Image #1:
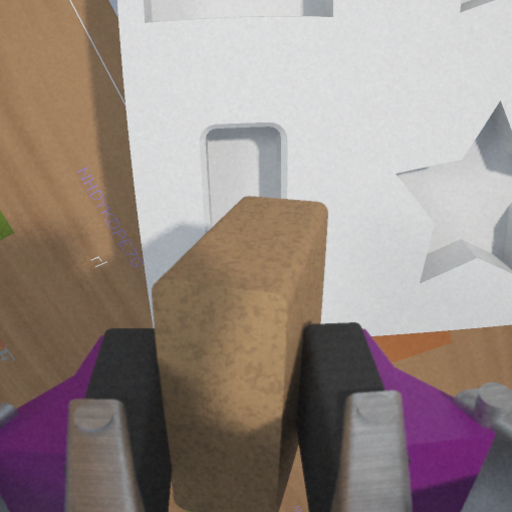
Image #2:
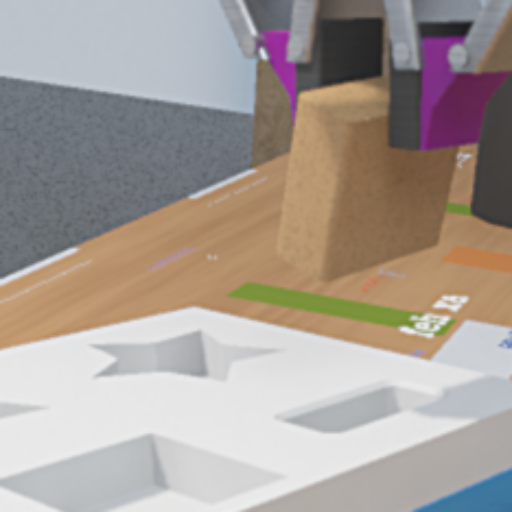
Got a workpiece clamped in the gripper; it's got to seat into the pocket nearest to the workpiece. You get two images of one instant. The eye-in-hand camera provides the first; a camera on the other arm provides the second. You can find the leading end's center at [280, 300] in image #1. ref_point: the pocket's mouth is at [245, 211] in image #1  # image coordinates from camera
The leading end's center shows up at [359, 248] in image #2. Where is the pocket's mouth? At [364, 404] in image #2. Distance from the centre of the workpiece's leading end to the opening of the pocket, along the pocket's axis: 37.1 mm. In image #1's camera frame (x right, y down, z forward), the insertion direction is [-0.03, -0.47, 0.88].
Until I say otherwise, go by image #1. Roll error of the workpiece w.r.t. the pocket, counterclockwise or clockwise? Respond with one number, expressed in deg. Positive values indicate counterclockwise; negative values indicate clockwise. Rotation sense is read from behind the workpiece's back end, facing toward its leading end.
-1

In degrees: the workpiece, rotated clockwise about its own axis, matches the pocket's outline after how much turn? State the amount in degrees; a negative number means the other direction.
-1

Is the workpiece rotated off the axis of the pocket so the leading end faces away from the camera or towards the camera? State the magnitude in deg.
away, 8 degrees

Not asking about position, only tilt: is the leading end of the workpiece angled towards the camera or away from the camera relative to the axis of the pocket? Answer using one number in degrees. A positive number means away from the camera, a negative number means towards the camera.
8

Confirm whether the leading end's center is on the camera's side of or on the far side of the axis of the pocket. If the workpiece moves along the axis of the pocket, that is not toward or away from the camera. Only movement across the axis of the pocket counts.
far side

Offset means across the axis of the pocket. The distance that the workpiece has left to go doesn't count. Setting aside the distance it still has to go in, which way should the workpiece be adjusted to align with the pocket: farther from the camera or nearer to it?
Nearer

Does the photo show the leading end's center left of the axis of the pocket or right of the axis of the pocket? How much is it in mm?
right, 5 mm

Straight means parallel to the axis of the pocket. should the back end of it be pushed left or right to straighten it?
right
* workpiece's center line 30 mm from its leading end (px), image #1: [237, 388]
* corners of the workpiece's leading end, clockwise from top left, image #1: [238, 195], [328, 202], [315, 390], [239, 379]
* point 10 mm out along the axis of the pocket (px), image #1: [247, 226]
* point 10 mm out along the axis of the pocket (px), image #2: [364, 365]
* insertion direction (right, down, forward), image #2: [-0.01, 0.94, 0.34]
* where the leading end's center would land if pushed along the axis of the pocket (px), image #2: [358, 396]
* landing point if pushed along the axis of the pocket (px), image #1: [266, 224]
